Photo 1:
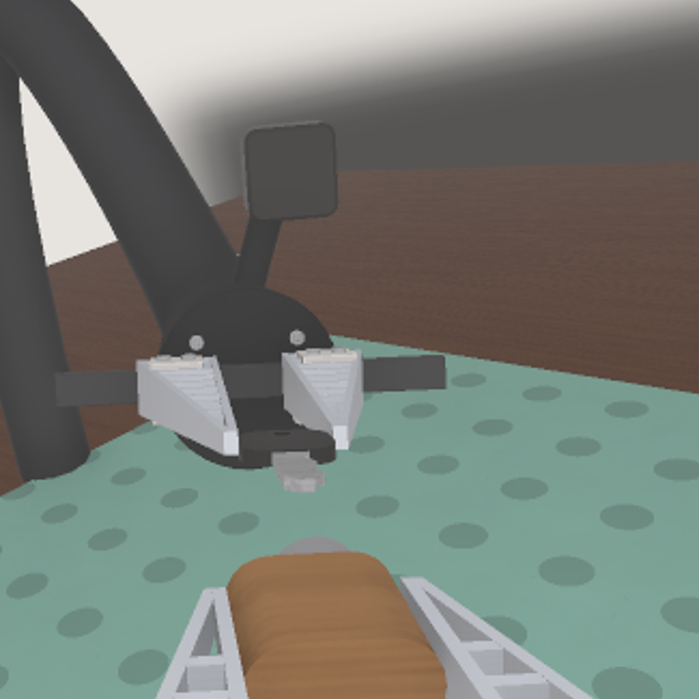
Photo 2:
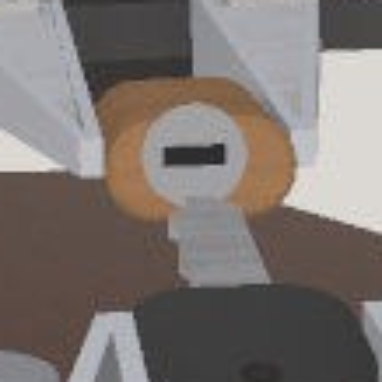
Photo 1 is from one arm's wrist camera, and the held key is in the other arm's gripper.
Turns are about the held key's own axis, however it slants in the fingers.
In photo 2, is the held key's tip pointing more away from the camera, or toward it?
Away
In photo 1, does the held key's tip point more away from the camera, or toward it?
Toward
